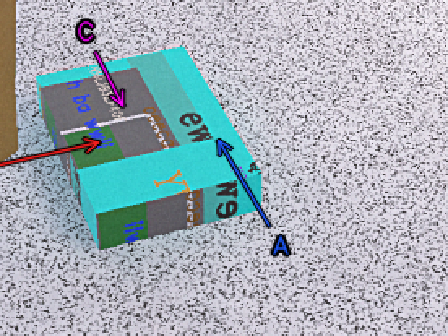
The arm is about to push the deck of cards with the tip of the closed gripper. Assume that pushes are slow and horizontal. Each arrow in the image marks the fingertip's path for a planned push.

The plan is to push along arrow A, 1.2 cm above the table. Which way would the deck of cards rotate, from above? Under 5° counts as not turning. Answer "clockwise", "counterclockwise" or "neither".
counterclockwise
